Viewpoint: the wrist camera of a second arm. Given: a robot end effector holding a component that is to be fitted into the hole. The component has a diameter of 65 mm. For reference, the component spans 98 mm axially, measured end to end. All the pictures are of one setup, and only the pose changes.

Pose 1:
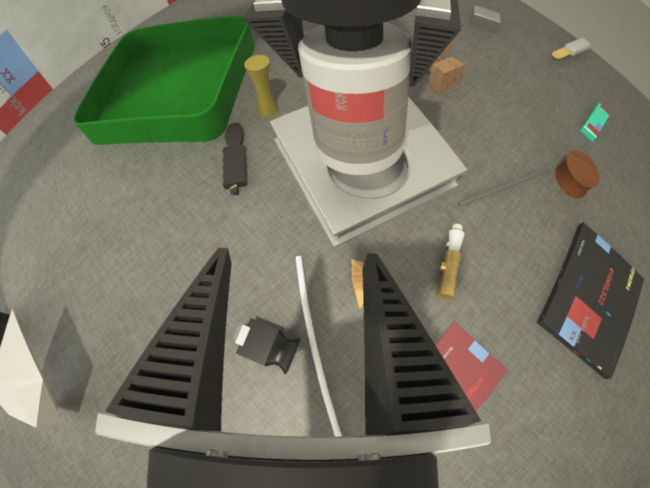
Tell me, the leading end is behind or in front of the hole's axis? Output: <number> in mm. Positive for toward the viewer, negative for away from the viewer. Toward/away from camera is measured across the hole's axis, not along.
9.4
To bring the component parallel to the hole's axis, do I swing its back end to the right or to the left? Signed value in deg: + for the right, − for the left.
6
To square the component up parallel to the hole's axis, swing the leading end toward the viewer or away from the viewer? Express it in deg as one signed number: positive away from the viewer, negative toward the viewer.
9
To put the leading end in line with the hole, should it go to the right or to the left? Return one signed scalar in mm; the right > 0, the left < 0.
8.1

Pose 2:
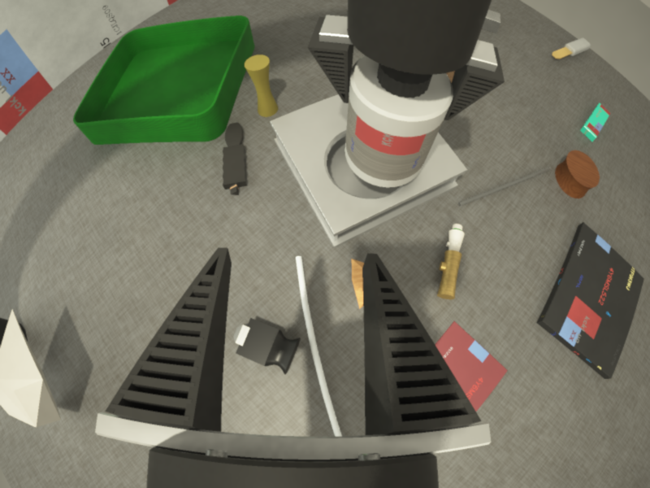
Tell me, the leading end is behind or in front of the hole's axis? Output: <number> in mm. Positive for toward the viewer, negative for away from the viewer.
-4.2
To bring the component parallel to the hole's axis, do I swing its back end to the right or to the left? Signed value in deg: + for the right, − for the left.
-1
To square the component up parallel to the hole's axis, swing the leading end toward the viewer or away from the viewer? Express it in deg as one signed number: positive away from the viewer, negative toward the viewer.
-2
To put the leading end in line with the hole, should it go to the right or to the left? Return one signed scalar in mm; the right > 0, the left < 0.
-12.3

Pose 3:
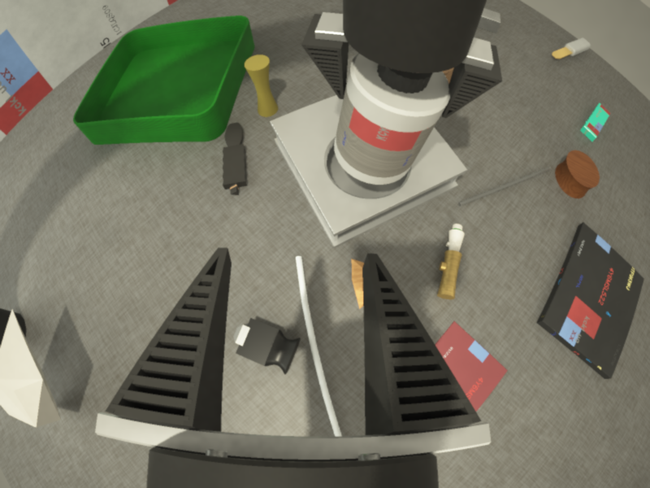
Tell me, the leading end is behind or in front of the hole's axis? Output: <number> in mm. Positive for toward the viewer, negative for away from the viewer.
-3.4
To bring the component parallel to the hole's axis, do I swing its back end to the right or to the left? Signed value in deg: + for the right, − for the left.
-7
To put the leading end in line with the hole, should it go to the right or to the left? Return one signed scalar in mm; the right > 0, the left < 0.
-3.2

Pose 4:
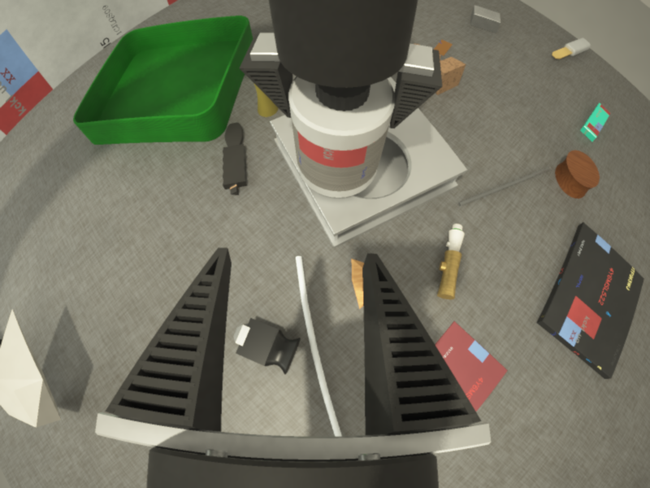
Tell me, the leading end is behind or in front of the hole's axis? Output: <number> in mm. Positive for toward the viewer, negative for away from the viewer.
7.3
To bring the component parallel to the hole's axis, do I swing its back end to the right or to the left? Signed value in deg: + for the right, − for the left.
-2
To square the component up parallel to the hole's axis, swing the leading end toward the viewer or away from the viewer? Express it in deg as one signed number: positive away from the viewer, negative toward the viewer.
-3
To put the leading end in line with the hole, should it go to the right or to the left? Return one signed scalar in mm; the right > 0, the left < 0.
24.8

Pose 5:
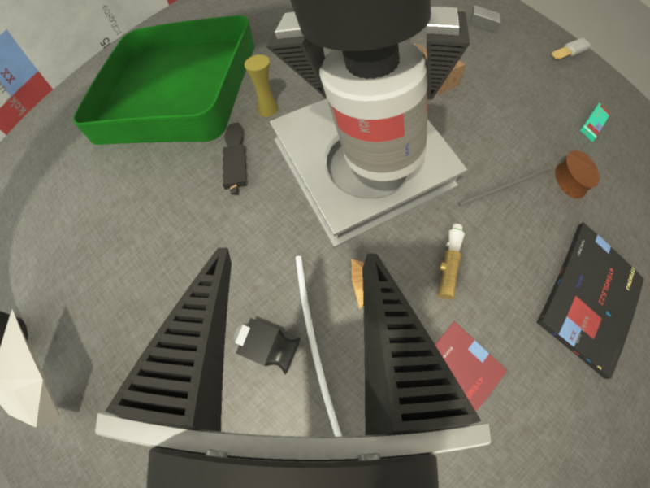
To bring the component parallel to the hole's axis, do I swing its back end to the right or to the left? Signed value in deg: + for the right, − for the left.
11
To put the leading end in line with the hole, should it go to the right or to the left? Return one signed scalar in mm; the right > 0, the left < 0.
-11.7
